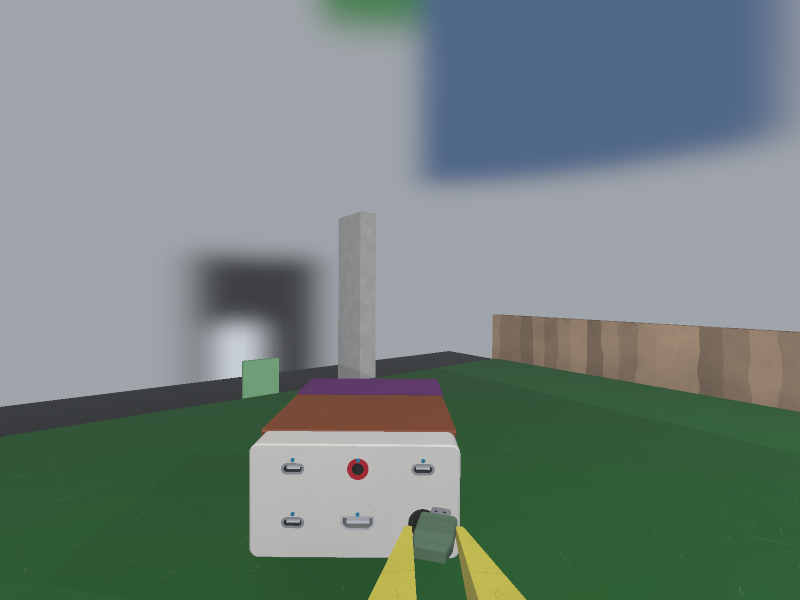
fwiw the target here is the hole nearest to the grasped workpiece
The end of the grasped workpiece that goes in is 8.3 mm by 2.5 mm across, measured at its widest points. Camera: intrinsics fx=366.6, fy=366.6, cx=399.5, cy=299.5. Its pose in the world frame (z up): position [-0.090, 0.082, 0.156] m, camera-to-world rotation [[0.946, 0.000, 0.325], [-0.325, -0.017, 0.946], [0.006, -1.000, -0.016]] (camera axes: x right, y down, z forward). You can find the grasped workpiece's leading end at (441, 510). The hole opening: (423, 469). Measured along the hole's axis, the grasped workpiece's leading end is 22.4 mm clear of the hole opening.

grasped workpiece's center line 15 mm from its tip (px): (435, 531)
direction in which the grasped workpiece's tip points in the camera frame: [0.25, 0.01, 0.97]
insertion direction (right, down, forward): [0.00, -0.02, 1.00]
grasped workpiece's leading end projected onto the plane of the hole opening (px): (436, 483)

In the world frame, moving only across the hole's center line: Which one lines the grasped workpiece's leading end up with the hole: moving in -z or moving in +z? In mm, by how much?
6.6 mm +z

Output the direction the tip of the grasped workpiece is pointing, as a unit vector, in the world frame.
[0.55, 0.83, -0.03]

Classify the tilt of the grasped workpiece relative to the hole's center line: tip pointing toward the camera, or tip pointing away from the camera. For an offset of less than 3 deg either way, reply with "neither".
away

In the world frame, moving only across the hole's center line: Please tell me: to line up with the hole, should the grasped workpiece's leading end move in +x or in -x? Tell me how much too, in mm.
6.1 mm -x

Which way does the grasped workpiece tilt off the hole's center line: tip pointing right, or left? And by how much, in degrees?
14 deg right

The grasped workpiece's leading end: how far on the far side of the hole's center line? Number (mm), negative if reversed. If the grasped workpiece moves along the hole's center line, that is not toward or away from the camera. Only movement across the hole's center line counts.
+7.6

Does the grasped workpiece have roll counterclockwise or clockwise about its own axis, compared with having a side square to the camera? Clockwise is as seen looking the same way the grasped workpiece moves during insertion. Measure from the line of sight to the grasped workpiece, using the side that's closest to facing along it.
counterclockwise

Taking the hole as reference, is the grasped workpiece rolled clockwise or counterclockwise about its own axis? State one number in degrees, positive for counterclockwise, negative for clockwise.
0

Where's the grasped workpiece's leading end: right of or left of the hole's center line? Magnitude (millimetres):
5.3 mm right

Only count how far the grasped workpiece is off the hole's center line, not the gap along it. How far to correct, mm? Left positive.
5.3 mm
